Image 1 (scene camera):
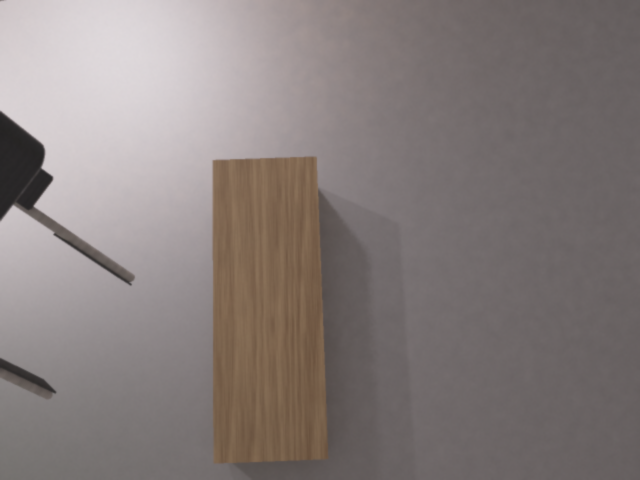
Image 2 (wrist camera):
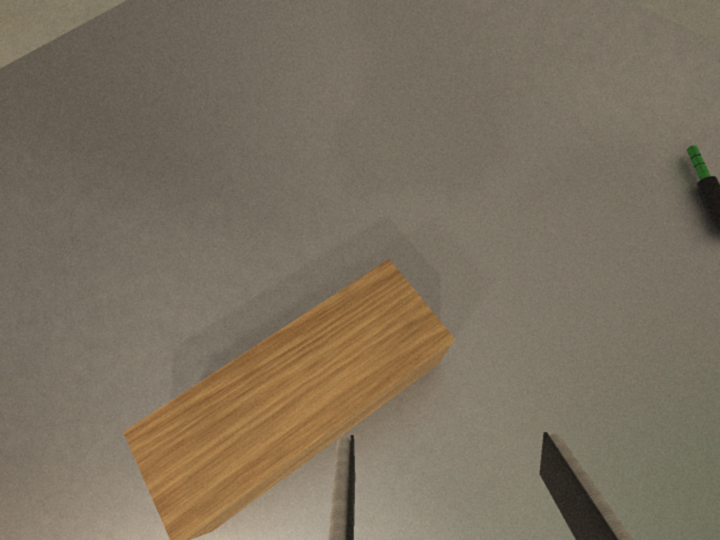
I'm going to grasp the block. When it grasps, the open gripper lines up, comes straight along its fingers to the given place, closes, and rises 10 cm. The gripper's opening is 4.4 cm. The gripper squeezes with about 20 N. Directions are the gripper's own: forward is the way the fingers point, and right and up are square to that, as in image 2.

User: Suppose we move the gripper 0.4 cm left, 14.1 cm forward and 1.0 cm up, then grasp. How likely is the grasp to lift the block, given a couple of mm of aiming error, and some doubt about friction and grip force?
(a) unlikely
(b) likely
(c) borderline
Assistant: a

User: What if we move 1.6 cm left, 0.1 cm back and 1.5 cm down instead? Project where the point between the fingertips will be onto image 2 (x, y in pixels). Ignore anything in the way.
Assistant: (379, 511)

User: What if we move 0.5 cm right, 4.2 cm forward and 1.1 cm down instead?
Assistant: (438, 399)
